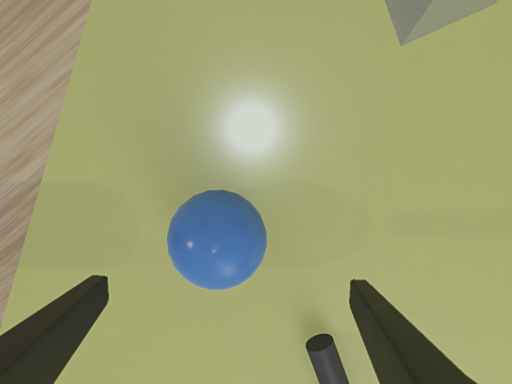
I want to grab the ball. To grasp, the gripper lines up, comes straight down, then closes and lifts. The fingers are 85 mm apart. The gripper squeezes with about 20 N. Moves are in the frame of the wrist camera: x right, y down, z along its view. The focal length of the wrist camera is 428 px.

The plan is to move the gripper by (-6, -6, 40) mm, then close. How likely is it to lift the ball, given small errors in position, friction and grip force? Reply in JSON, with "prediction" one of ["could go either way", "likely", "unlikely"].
{"prediction": "unlikely"}

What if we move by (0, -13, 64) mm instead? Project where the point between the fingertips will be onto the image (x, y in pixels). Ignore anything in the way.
(236, 234)

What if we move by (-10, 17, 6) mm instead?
(201, 334)

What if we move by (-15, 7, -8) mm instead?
(183, 316)

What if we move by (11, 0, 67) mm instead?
(257, 259)

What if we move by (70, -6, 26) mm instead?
(402, 261)

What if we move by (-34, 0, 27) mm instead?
(150, 275)

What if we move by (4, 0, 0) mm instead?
(239, 289)
